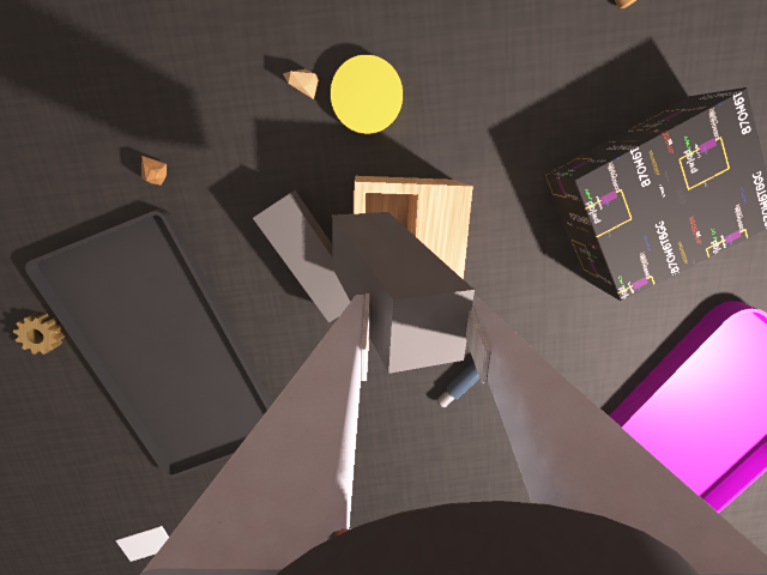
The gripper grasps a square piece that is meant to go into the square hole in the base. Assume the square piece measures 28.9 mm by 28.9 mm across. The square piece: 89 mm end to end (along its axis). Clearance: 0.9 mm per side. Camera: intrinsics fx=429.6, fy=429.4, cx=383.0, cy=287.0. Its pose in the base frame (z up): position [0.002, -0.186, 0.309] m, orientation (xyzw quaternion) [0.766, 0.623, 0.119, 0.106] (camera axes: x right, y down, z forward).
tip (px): [360, 240]
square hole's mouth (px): [389, 219]
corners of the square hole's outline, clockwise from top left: [365, 192], [416, 194], [413, 245], [363, 243]
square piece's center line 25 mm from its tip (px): [374, 259]
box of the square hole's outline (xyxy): [363, 192, 416, 245]
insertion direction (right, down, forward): [-0.05, -0.31, 0.95]
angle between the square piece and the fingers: 18.8°
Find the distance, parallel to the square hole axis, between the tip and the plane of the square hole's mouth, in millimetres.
Can't tell exactly when looking along the axis: about 33 to 61 mm. A side view would settle it.
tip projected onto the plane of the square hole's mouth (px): [360, 226]
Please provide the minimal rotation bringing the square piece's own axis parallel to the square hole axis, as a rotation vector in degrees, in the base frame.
[14, -12, 0]
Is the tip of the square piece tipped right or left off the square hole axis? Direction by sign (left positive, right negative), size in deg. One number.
15.6
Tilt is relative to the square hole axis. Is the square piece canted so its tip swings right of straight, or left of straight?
Left
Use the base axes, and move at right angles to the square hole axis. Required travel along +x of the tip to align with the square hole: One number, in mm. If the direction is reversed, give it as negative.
0
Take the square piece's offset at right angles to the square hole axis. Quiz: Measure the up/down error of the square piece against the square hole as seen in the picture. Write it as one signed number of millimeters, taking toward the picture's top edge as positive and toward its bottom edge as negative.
-4 mm
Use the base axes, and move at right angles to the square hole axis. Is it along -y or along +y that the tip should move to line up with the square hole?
+y
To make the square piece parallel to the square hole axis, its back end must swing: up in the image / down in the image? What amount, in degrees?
9.1° up
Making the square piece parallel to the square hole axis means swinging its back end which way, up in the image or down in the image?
up
